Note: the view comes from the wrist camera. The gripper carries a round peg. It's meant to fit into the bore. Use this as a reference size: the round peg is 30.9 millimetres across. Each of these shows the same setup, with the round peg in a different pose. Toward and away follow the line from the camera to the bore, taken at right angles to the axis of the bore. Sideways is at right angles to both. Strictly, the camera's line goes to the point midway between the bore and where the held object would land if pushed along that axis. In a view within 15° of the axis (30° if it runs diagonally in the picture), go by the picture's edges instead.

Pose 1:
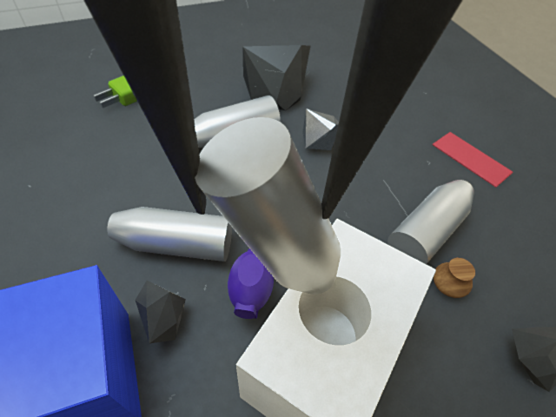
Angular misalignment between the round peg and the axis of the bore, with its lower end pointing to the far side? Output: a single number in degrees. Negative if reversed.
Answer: 9

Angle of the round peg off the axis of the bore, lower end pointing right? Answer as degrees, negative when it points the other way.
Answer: 21
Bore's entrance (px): (334, 308)
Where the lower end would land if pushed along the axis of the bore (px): (310, 298)
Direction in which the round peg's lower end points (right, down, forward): [0.35, 0.57, 0.75]
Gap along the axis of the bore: 23.9 mm

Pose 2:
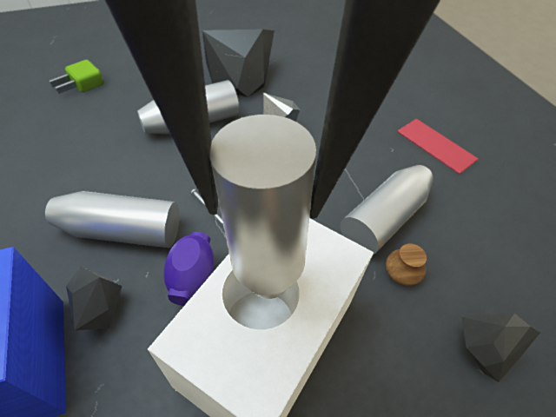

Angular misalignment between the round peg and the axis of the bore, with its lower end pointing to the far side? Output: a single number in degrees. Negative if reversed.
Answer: 0

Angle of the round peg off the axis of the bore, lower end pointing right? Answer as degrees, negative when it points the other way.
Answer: 3
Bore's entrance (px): (260, 291)
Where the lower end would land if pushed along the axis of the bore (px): (268, 286)
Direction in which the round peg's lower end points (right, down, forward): [0.01, 0.62, 0.79]
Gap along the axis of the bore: 7.0 mm

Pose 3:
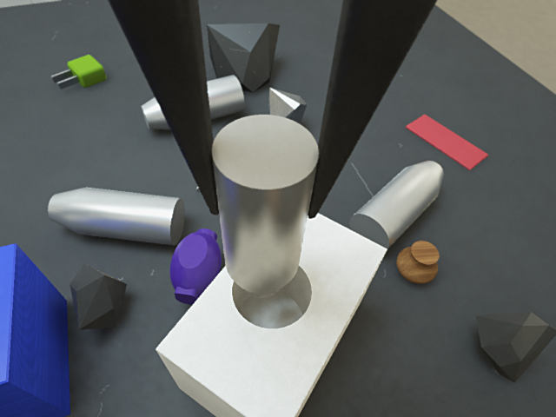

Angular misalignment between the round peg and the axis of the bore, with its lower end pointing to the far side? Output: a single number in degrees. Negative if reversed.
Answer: 0

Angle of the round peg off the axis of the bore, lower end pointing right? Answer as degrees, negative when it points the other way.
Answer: 0
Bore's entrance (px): (272, 289)
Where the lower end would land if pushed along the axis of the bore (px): (261, 279)
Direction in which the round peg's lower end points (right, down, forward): [-0.05, 0.61, 0.79]
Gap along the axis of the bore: 0.6 mm

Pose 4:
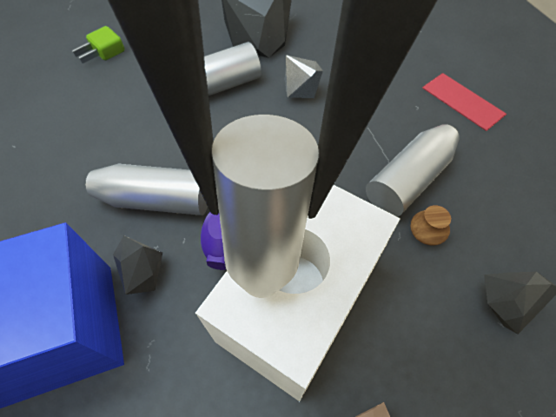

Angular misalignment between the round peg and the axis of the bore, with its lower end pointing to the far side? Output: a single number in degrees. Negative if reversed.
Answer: -7

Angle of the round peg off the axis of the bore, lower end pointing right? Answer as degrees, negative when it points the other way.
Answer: -3
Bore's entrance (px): (294, 259)
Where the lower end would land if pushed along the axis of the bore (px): (262, 287)
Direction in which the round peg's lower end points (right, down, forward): [-0.05, 0.61, 0.79]
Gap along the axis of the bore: 11.7 mm

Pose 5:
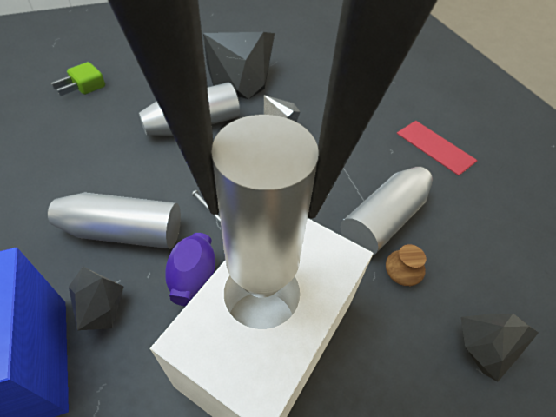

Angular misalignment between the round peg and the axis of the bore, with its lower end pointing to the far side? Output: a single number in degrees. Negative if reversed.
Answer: 1

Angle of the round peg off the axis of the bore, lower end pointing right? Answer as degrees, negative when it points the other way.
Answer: 0
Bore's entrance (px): (261, 291)
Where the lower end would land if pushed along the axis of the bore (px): (261, 287)
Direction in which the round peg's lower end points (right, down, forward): [-0.04, 0.61, 0.79]
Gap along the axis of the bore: 8.8 mm

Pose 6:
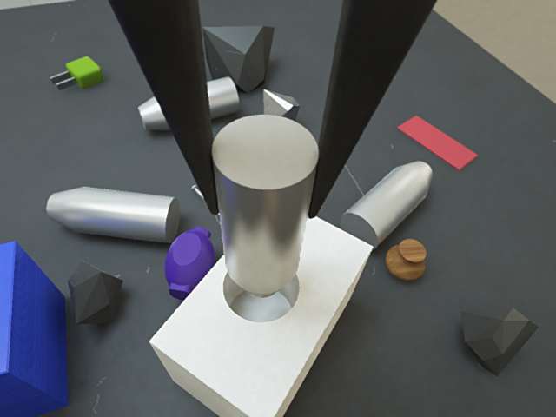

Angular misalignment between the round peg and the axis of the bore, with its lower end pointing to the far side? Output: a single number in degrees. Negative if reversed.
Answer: 0

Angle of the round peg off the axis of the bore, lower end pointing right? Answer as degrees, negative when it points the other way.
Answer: 0
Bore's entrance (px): (261, 285)
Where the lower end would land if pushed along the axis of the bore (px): (261, 285)
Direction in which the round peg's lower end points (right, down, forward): [-0.05, 0.61, 0.79]
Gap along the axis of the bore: 6.4 mm

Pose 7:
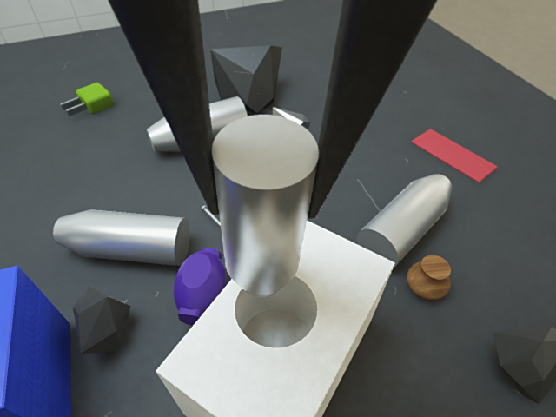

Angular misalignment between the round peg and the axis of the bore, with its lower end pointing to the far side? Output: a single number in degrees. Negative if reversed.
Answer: 4

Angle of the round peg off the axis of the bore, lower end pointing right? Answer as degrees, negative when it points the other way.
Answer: -2
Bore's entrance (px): (276, 307)
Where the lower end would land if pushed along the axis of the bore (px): (261, 280)
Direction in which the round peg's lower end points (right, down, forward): [-0.05, 0.61, 0.79]
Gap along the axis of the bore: 0.8 mm

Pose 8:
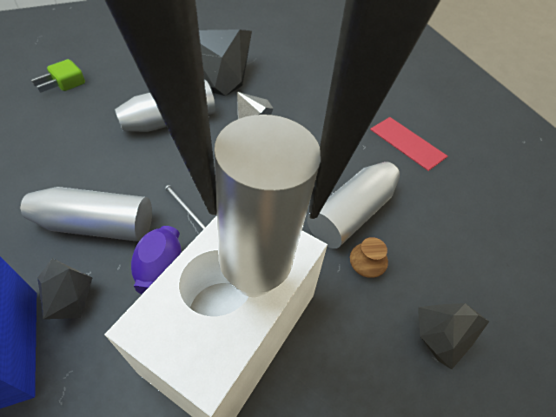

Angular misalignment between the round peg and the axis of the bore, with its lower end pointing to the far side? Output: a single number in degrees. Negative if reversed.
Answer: 1

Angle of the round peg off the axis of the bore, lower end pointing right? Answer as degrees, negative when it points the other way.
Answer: -3
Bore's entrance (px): (216, 281)
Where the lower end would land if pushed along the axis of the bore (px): (253, 291)
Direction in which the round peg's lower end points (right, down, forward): [-0.10, 0.61, 0.79]
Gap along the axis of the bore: 13.6 mm
